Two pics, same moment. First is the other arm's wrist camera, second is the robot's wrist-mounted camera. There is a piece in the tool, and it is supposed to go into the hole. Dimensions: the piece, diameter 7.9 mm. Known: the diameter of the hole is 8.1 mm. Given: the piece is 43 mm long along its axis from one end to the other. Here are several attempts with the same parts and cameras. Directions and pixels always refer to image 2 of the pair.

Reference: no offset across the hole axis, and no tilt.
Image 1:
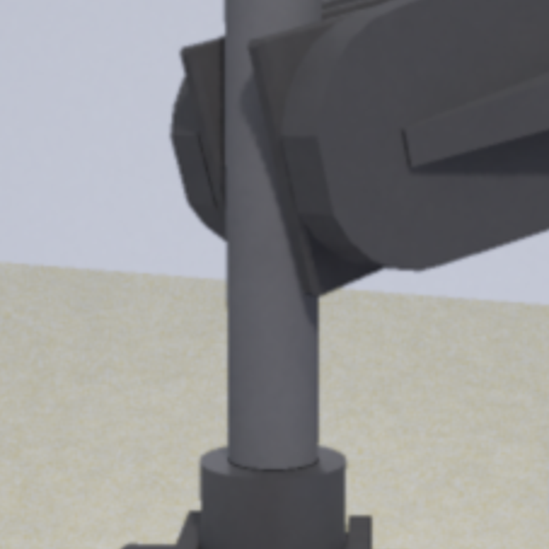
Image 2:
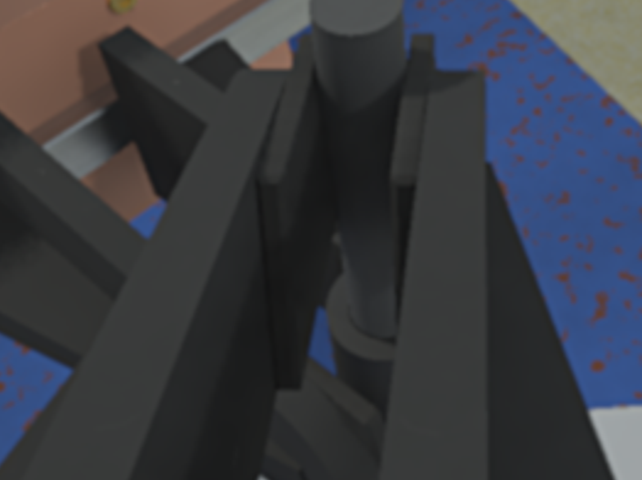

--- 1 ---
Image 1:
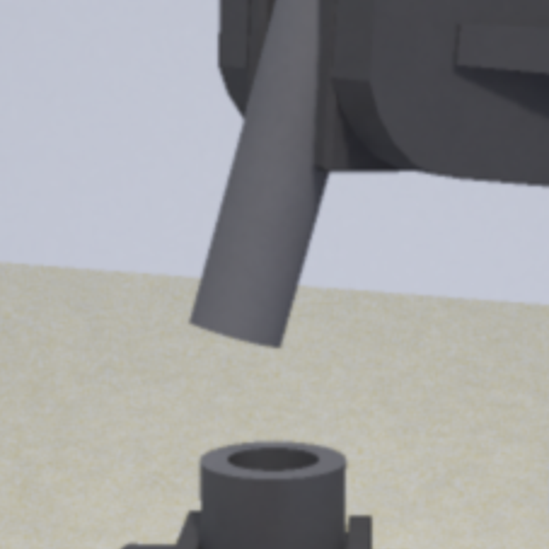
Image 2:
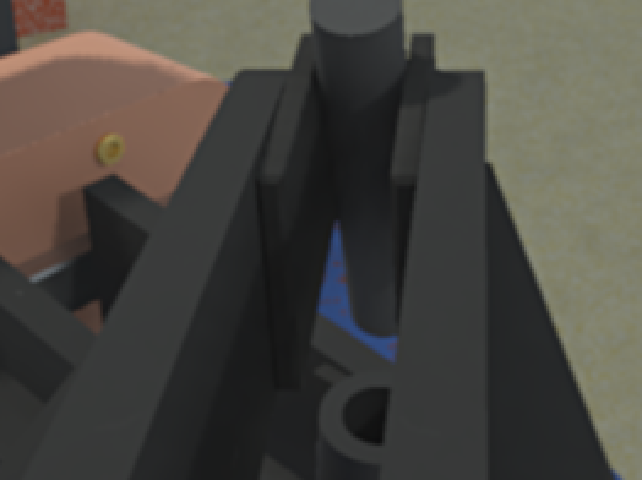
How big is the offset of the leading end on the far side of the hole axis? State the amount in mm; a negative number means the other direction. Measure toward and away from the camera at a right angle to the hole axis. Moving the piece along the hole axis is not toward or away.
+4.0
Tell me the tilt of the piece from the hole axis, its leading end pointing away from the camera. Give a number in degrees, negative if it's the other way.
+15
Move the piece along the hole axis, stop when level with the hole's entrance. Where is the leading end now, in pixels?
(380, 387)

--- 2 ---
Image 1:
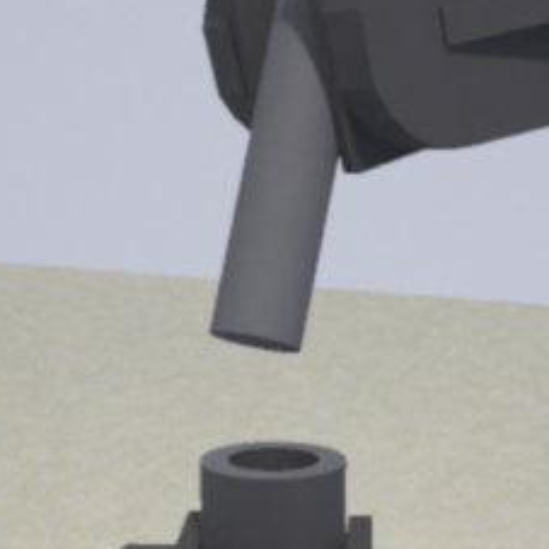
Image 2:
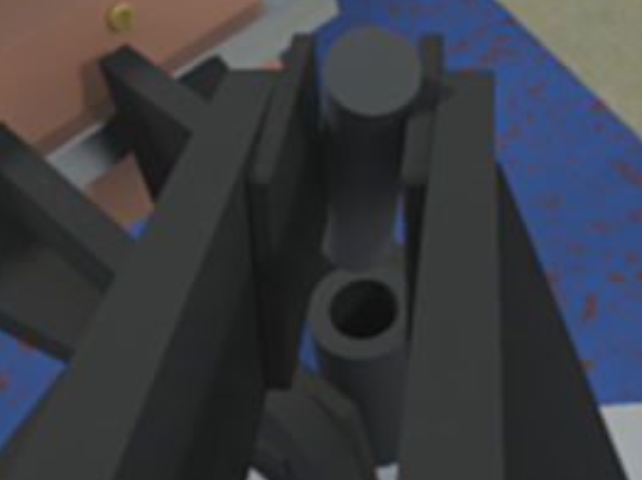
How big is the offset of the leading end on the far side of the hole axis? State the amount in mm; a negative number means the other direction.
+1.9
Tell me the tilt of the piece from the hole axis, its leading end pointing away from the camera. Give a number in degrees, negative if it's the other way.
+20
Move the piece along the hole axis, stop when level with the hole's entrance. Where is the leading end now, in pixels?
(364, 294)

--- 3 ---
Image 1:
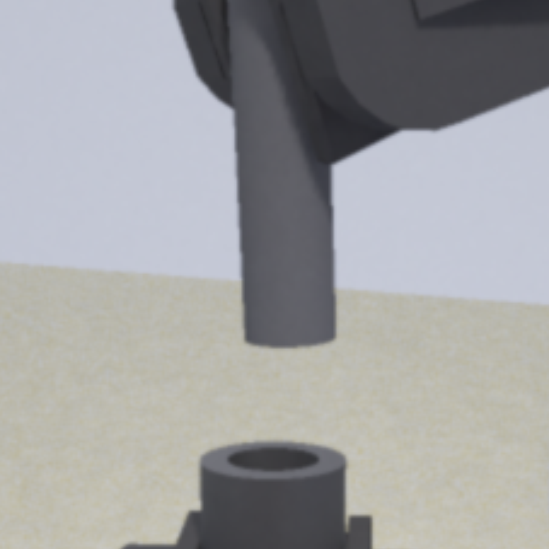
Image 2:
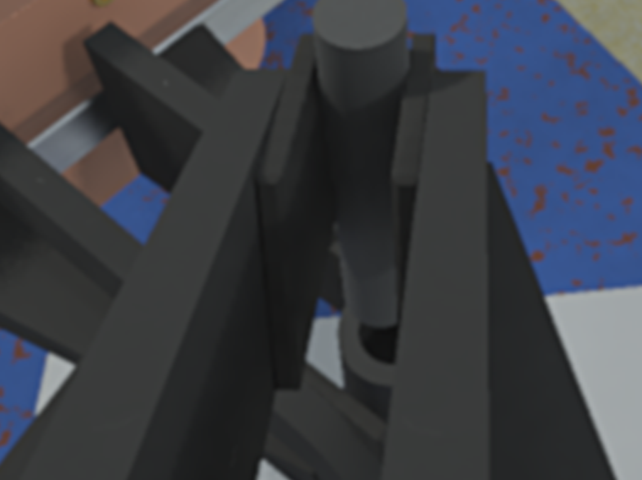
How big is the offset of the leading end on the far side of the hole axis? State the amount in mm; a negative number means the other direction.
-1.0
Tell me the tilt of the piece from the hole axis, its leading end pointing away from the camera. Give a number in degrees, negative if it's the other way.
-3
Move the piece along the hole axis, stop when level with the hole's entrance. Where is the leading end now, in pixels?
(384, 339)
